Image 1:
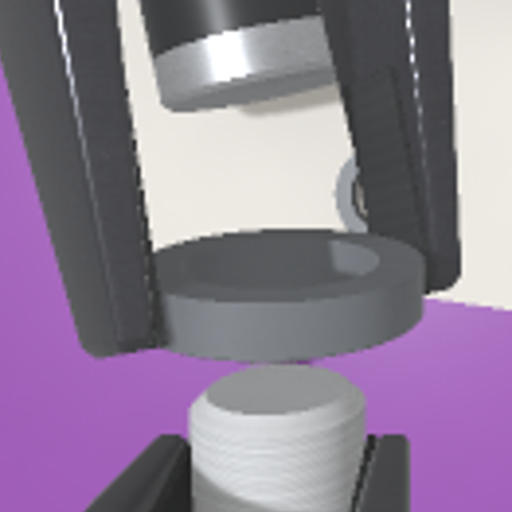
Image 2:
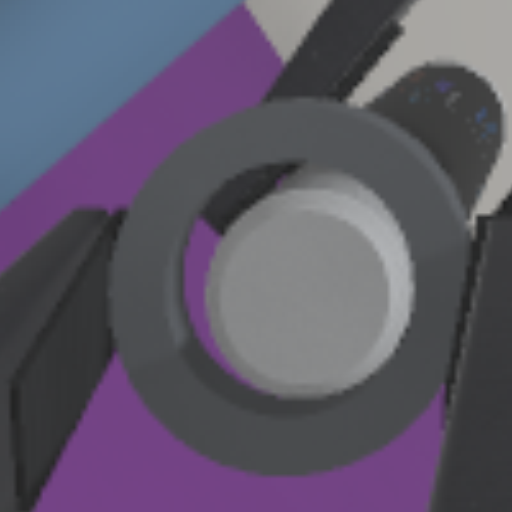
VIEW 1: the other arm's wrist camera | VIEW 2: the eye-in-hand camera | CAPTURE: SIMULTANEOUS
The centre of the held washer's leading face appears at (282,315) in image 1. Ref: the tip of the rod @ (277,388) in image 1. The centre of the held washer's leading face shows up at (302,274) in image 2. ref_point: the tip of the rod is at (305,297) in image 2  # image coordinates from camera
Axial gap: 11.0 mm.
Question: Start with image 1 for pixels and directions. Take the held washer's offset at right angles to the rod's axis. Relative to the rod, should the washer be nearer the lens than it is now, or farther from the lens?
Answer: Farther
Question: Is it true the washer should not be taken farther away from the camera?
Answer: No
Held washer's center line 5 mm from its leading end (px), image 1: (281,275)
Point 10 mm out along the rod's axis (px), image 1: (275,311)
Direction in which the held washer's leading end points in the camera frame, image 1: [-0.01, 0.99, 0.13]
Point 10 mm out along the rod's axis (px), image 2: (287,319)
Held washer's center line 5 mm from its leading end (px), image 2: (292,284)
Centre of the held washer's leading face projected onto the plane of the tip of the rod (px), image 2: (321,252)
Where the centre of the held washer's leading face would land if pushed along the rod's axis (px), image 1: (284,402)
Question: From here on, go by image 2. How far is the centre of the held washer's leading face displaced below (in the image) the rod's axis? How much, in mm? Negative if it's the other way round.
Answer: -4.6
